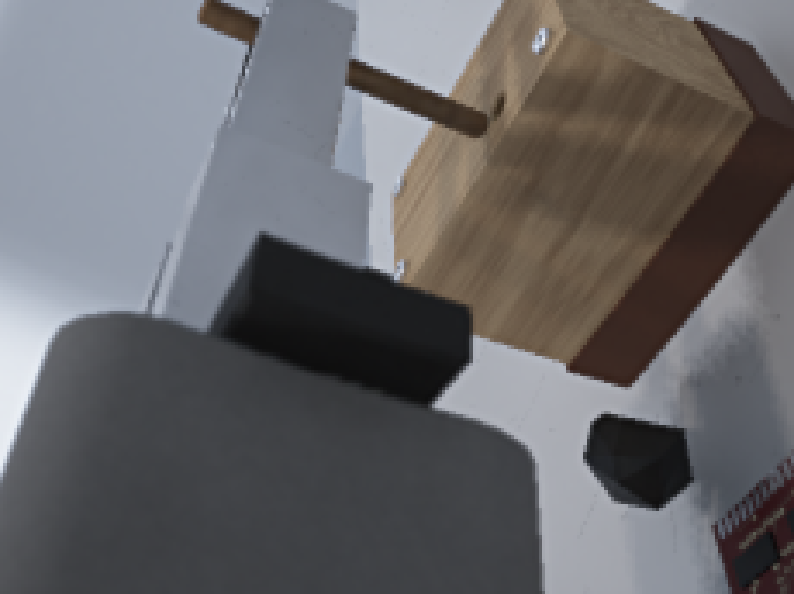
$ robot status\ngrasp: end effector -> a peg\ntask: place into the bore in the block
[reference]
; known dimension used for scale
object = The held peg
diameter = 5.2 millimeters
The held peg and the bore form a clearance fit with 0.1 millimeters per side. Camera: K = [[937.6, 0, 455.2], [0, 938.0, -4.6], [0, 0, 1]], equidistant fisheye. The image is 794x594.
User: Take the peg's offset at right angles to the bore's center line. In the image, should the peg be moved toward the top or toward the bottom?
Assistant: Top
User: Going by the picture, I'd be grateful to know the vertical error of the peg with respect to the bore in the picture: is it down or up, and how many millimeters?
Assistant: Down, 4.6 mm
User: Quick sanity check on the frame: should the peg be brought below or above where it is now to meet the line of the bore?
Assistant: Above
